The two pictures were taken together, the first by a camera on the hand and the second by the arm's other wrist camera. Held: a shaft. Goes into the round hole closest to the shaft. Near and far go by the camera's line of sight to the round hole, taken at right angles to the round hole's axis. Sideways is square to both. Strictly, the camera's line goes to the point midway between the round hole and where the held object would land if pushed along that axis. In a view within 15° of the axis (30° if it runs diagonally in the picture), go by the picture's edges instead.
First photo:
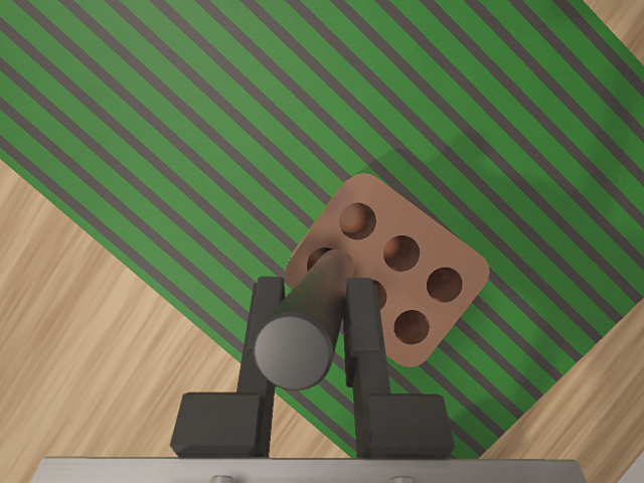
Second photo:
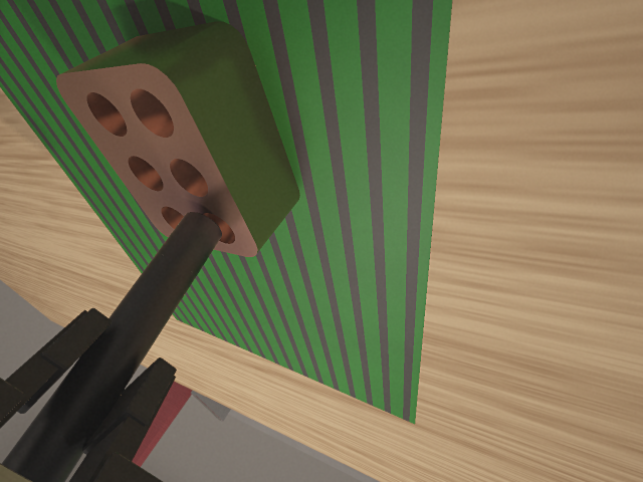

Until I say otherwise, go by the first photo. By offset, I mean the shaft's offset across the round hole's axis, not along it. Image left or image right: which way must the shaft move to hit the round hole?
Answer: Image left

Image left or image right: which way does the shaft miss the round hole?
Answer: Image right

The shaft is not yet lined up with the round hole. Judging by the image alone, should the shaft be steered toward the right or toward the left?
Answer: Toward the left

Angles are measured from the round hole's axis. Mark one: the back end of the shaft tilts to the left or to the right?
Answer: left
